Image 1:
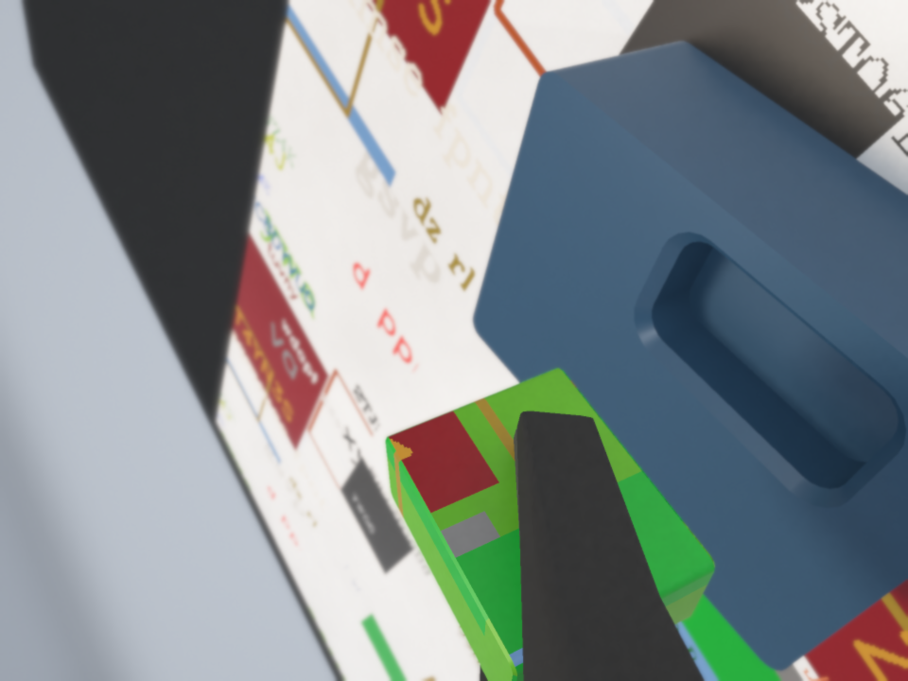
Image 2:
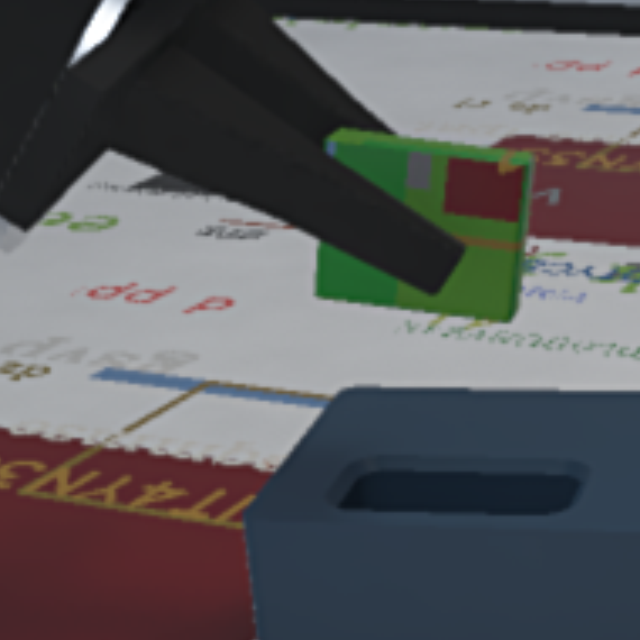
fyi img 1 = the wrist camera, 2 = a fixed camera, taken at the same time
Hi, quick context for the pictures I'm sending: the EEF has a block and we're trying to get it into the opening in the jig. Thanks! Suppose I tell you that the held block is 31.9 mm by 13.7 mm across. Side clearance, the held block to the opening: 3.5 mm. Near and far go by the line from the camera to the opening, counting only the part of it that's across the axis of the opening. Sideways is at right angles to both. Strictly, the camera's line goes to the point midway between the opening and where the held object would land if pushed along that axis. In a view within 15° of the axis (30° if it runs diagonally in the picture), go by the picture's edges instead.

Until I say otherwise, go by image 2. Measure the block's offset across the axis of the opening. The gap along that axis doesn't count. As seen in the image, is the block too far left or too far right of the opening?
Too far left

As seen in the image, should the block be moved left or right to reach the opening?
Right

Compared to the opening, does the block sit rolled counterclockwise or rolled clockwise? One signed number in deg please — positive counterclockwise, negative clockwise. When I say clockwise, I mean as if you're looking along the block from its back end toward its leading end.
6

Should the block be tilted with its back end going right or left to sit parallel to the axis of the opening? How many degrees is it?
Left, 10 degrees

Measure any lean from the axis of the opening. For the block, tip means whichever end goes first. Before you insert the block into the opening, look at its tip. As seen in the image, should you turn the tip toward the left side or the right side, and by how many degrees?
The right side, 10 degrees

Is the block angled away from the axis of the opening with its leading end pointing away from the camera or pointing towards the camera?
Towards

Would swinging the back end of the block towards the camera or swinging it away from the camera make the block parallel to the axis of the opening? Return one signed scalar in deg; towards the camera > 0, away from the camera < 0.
6

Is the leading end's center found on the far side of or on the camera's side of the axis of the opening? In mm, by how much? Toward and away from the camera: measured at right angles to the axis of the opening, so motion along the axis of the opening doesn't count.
Far side, 2 mm

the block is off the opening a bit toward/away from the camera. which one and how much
away, 2 mm
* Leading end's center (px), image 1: (621, 484)
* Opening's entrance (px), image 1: (750, 367)
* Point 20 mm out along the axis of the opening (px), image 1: (657, 420)
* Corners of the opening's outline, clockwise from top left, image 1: (683, 232), (905, 422), (819, 506), (635, 326)
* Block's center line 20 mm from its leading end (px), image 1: (480, 551)
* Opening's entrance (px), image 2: (458, 484)
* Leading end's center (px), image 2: (417, 303)
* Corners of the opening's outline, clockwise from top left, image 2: (362, 458), (584, 464), (561, 511), (329, 505)
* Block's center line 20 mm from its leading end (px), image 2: (429, 177)
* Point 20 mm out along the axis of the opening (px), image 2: (449, 369)
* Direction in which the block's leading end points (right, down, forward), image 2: [-0.11, 0.92, 0.36]
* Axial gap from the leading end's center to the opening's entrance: 31 mm
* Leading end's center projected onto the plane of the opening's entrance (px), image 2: (432, 481)
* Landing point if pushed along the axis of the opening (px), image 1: (772, 394)
